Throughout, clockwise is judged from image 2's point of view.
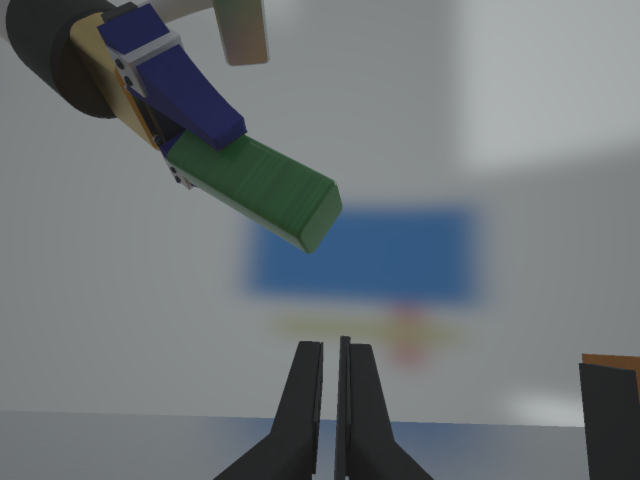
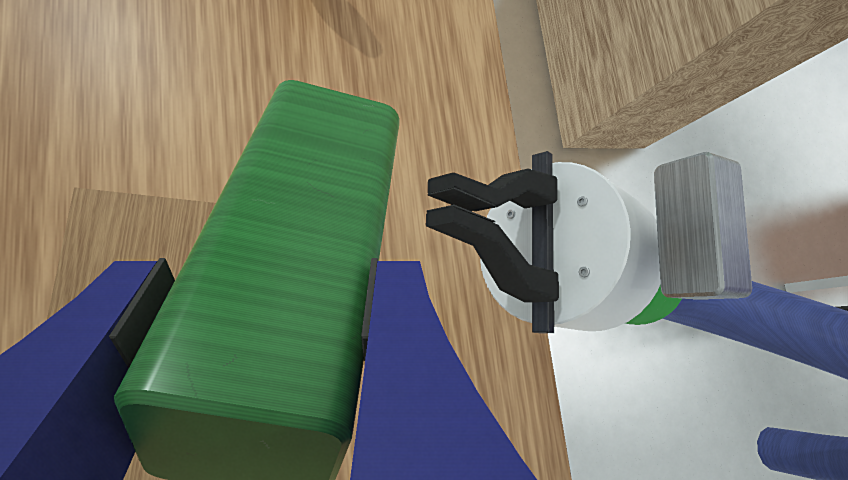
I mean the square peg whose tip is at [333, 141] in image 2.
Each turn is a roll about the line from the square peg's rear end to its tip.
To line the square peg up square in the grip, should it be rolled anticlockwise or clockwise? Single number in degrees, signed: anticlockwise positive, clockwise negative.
+15
